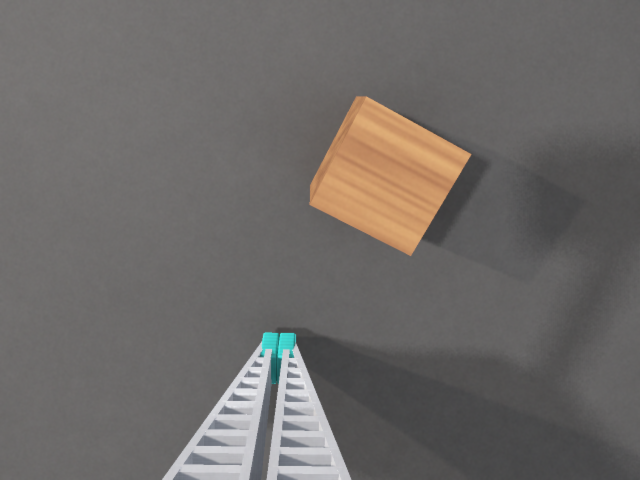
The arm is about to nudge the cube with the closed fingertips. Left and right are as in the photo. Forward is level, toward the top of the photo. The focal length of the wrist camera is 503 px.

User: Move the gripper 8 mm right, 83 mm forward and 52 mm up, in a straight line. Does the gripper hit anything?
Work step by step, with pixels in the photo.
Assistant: Path of the gripper's tip: (279, 345) to (292, 130)
Height above the table: 8 mm to 60 mm
Nothing is in the way.
Answer: No
